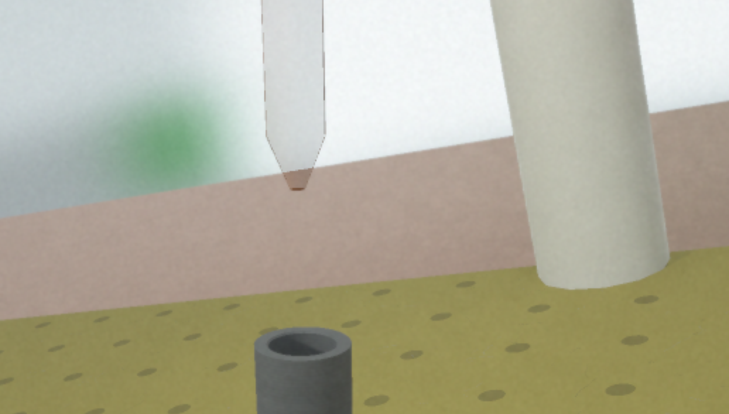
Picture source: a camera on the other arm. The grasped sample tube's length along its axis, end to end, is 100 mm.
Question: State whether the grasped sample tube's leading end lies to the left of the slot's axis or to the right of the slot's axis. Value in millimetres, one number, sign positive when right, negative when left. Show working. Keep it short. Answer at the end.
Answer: Tip at [297, 189], slot at [302, 343]
Gap along the axis ≈ 22.4 mm
Pushed straight in, it lands at [301, 324]
Its miss has a component of 0.8 px left
Scale that way ≈ 6.32 px/mm
Offset = 0.8 / 6.32 = 0.1 mm
=> -0.1

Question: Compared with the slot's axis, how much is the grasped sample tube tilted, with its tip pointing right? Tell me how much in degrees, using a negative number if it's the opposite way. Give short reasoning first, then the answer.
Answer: Tip at [297, 189]
20 mm back along its center line: [293, 59]
If it were straight, that would be at [293, 59]
The difference has a component of 0.0 px left
At about 6.63 px/mm, that's 0.0 / 6.63 = 0.0 mm
Its tail end leans asin(0.0 / 20) = 0° that way
=> 0

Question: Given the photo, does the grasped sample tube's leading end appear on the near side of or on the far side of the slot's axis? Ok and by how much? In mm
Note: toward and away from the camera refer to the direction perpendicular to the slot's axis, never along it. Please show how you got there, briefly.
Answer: Tip at [297, 189], slot at [302, 343]
Gap along the axis ≈ 22.4 mm
Pushed straight in, it lands at [301, 324]
Its miss has a component of 18.4 px to the far side
Scale that way ≈ 2.15 px/mm
Offset = 18.4 / 2.15 = 8.6 mm
=> Far side, 8.6 mm
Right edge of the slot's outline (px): [337, 342]
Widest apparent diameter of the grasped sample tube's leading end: 15 px
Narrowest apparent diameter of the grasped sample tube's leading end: 3 px
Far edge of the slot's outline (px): [302, 331]
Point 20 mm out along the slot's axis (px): [299, 216]
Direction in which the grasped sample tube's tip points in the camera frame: [0.03, 0.96, 0.27]
